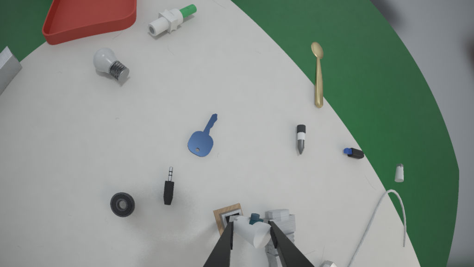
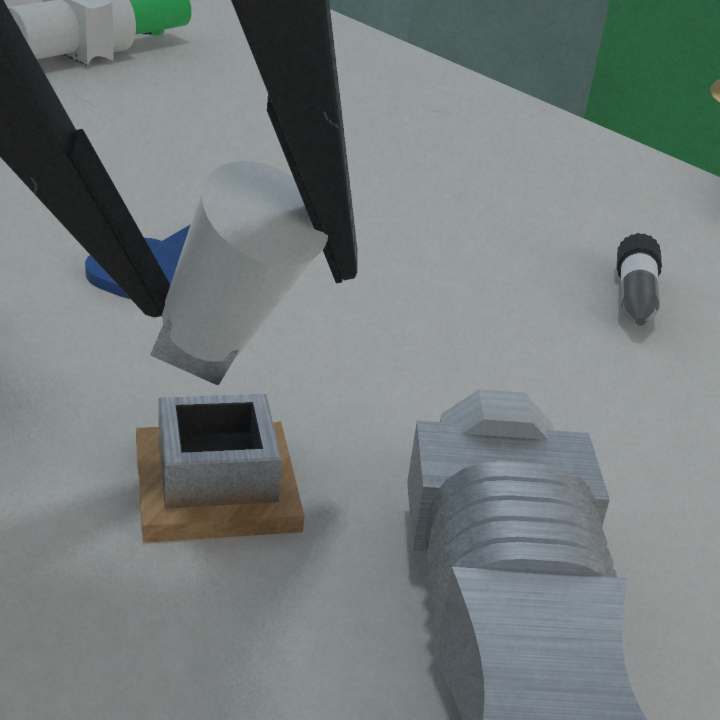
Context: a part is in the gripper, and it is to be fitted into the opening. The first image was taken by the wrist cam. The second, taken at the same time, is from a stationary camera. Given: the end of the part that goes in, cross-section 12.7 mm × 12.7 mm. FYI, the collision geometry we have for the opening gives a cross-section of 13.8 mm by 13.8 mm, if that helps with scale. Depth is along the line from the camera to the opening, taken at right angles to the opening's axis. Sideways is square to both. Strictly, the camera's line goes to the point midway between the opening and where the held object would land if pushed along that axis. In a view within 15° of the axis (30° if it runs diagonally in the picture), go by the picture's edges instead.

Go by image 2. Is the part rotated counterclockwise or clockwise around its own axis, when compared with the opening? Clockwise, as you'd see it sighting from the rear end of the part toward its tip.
clockwise
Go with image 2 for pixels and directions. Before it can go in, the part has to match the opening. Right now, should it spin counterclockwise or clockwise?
counterclockwise
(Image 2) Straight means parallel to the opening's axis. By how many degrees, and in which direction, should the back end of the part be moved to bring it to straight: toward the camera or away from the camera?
19°, away from the camera
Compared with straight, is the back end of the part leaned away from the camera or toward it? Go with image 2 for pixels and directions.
Toward the camera
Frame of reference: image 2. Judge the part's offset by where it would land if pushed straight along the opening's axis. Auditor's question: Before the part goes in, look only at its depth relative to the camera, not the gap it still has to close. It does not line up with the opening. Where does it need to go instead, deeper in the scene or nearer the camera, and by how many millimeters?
Nearer the camera, 2.8 mm
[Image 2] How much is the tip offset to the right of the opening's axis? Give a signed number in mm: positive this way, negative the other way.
-4.7
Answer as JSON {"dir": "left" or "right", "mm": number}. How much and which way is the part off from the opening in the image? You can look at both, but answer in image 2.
{"dir": "left", "mm": 4.7}
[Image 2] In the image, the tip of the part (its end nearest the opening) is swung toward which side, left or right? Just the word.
left
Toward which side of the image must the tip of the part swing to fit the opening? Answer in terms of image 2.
Right
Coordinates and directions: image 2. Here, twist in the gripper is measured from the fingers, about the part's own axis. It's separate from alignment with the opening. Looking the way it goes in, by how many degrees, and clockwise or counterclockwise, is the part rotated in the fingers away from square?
It's rotated 12° clockwise away from square.
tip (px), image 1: [234, 221]
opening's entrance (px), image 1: [234, 221]
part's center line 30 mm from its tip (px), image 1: [258, 234]
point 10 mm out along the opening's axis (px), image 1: [237, 222]
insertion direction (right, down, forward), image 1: [-0.34, 0.28, 0.90]
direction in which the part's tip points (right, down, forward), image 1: [-0.64, -0.03, 0.77]
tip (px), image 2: [193, 346]
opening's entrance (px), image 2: [218, 426]
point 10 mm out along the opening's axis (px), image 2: [220, 380]
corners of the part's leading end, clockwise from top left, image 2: [172, 308], [234, 336], [216, 385], [151, 355]
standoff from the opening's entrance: 15.1 mm
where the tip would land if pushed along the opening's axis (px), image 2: [192, 416]
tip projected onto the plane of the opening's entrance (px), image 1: [228, 219]
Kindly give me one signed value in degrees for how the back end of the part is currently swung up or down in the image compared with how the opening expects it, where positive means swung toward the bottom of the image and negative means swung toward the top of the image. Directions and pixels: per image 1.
+5°
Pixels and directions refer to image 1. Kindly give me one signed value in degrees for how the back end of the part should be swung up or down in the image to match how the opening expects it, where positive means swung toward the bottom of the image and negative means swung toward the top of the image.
-5°
